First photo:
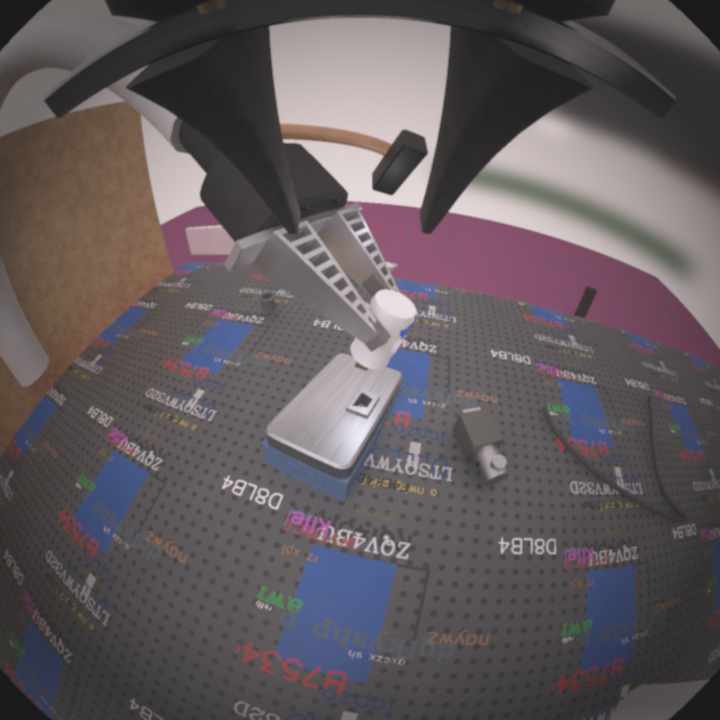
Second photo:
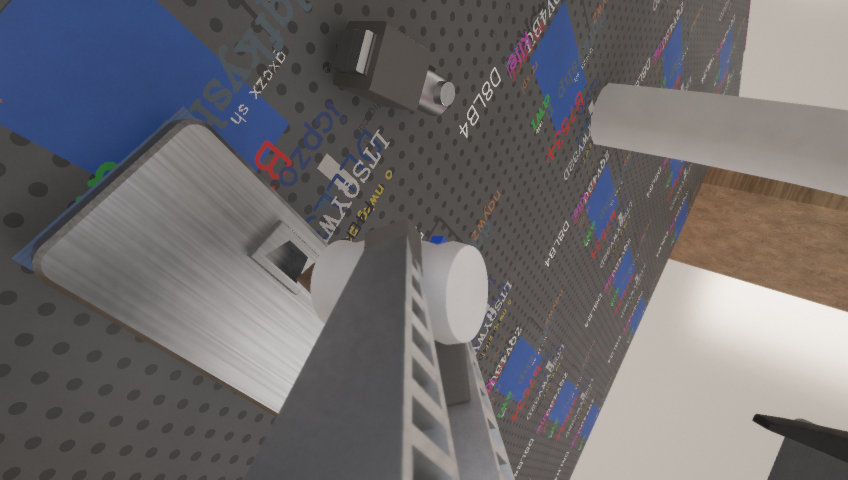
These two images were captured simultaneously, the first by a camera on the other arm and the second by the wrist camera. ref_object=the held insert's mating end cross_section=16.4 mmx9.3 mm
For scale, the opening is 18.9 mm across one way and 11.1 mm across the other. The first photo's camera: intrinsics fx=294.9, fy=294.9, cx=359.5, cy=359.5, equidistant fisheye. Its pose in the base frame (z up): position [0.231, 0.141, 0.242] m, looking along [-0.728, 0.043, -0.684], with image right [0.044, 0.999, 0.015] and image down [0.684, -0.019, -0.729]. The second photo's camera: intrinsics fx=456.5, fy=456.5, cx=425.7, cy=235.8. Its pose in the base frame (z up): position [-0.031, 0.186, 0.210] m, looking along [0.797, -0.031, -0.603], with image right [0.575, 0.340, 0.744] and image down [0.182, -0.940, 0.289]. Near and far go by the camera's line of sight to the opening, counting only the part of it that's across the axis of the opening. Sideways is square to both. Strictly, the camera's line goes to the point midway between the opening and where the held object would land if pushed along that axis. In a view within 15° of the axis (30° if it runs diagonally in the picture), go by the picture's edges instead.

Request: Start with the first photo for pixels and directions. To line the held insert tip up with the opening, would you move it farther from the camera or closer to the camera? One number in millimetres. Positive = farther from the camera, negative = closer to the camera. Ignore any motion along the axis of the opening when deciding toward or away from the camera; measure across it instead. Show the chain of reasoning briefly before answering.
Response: The first photo: tip at (364, 364), opening at (363, 401)
The second photo: tip at (315, 281), opening at (290, 259)
Let g be the gap along the axis, d the offset away from the first photo's camera, and s the offset to the right in the first photo
s ≈ -2.9 mm
In the first photo it looks 26.9 mm out along the axis: 0.75 g + 0.66 d + 0.01 s = 26.9
In the second photo it looks 10.9 mm out along the axis: 0.48 g - 0.87 d - 0.06 s = 10.9
Solving: g = 31.5 mm, d = 5.0 mm
Answer: -5.0
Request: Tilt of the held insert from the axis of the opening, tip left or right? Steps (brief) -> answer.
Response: Tip at (364, 364)
50 mm back along its center line: (390, 313)
If it were straight, that would be at (371, 301)
The difference has a component of 19.9 px right
At about 1.56 px/mm, that's 19.9 / 1.56 = 12.8 mm
Its rear end leans asin(12.8 / 50) = 15° that way, so its tip points left
Answer: Left
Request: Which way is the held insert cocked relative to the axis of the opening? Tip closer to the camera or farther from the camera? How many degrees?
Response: Farther, 12°
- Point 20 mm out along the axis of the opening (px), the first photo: (366, 380)
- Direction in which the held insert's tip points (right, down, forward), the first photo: [-0.32, 0.64, 0.70]
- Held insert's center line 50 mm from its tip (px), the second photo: (441, 291)
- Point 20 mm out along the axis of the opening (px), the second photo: (314, 270)
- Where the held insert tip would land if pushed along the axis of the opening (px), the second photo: (276, 262)
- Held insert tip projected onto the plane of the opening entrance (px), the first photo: (360, 396)
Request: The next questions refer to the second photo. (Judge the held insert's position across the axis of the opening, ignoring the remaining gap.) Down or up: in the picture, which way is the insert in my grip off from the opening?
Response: down
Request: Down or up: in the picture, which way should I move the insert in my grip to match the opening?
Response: up
